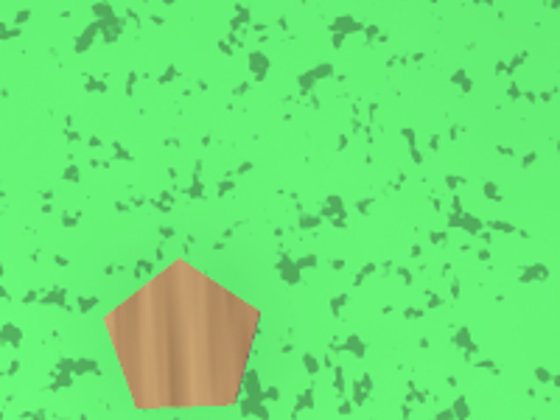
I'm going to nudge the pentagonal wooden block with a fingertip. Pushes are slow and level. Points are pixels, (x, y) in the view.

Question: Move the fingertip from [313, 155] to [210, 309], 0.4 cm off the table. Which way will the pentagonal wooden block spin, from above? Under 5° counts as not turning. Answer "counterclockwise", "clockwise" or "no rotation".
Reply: no rotation

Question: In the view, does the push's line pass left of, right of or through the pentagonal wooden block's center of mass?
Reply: Through it

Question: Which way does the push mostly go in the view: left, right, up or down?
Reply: down
